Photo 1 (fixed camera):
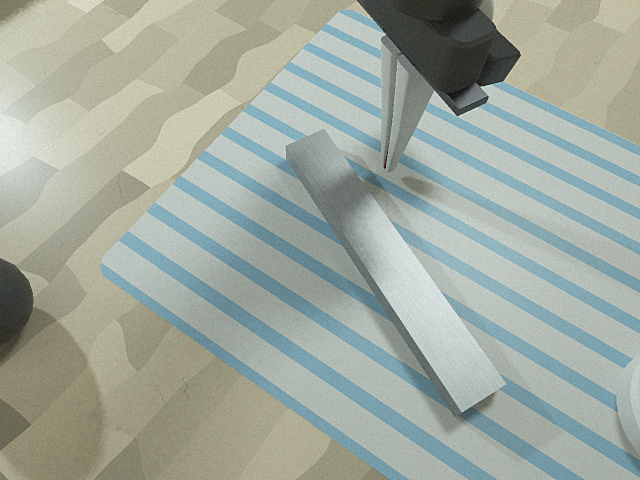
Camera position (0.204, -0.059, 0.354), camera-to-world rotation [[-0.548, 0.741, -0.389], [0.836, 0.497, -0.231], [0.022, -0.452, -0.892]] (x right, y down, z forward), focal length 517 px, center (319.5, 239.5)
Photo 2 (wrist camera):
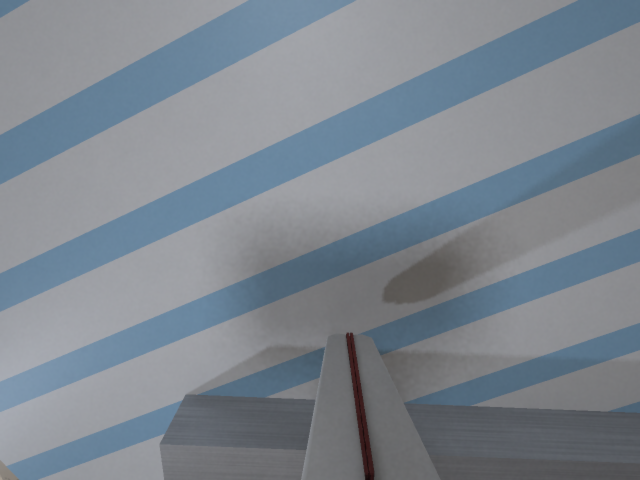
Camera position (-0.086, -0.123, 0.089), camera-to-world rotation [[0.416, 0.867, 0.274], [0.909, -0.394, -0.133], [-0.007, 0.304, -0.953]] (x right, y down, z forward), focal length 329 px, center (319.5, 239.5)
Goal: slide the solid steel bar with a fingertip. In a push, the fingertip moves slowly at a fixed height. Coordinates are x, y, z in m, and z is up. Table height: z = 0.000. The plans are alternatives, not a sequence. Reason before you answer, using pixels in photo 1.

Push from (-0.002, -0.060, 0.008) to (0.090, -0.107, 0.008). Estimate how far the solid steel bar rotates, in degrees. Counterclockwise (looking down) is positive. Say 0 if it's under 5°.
Center of mass: (382, 257)
Path: (459, 244) to (340, 308)
Looking along the push, its line passes 0.019 m left of the center of mass.
Pushing on the left turns it clockwise.
Answer: -31

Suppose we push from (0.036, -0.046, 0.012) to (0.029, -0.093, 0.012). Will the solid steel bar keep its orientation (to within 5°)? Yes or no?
Center of mass: (382, 257)
Path: (453, 290) to (400, 250)
Looking along the push, its line passes 0.012 m right of the center of mass.
The fingertip meets that side 71° from head-on, so it slides along it, and the force ends up near the center of mass.
Answer: Yes

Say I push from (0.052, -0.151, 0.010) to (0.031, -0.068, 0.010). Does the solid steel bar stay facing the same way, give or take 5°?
Center of mass: (382, 257)
Path: (317, 236) to (428, 270)
The line of the push goes through the center of mass.
That leaves almost no lever to turn it.
Answer: Yes
